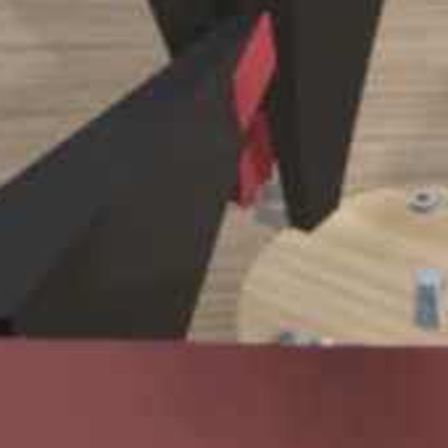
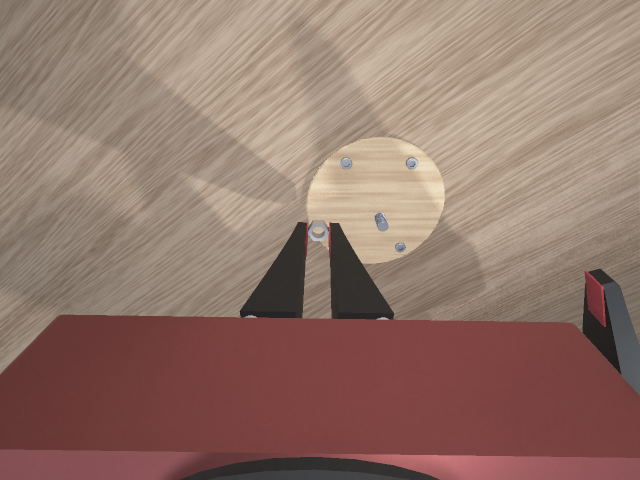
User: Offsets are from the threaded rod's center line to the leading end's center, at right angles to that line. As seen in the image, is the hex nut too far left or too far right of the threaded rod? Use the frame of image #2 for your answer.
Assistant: Too far left
